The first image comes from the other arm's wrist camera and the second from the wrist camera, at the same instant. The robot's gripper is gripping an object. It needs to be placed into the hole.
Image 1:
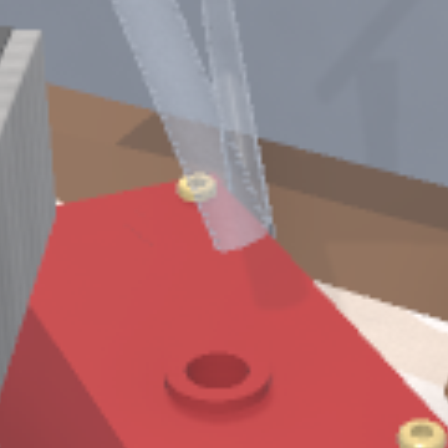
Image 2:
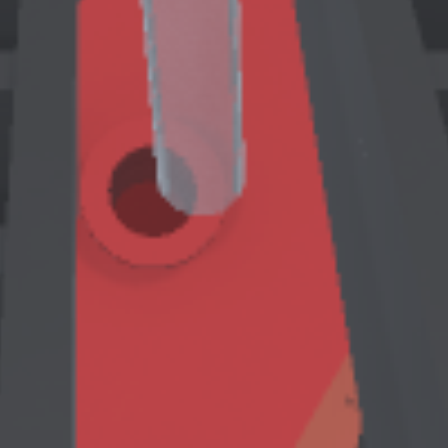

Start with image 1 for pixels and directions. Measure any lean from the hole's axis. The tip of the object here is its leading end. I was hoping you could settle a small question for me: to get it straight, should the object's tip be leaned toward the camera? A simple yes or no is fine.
No
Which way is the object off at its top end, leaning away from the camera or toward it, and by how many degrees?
Away from the camera, 10°
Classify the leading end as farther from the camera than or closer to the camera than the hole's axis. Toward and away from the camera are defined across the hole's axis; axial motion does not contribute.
farther
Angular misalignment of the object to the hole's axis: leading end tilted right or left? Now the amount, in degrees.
right, 22°
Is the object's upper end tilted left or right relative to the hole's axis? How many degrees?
left, 22°
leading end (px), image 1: [242, 237]
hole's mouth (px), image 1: [217, 370]
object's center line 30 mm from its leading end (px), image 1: [165, 53]
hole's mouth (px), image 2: [152, 190]
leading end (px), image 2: [200, 176]
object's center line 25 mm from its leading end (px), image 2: [191, 24]
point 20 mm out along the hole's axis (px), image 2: [155, 164]
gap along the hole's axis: 21 mm
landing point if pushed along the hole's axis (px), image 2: [193, 203]
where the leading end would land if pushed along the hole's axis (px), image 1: [240, 359]
